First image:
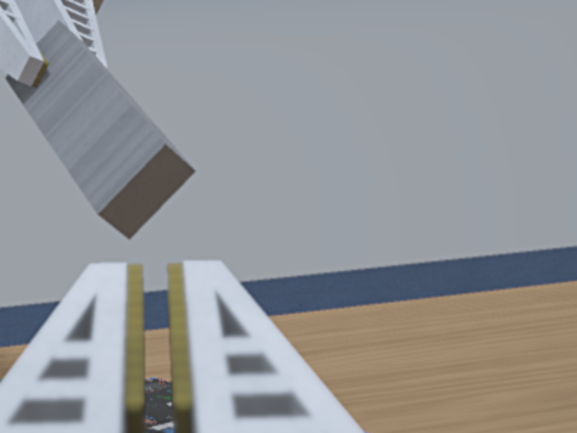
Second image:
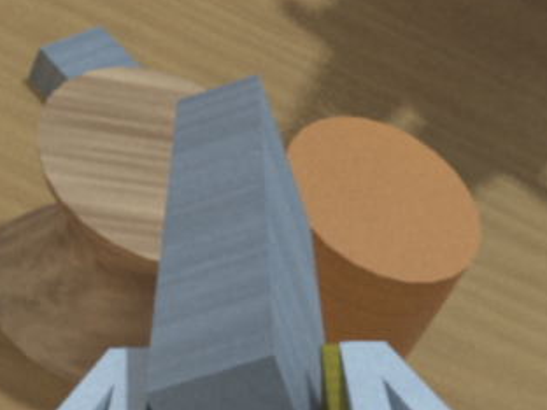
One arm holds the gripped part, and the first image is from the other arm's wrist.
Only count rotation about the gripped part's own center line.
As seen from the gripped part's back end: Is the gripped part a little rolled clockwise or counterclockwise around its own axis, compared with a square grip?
Counterclockwise

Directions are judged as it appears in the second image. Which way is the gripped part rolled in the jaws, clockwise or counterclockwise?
Counterclockwise
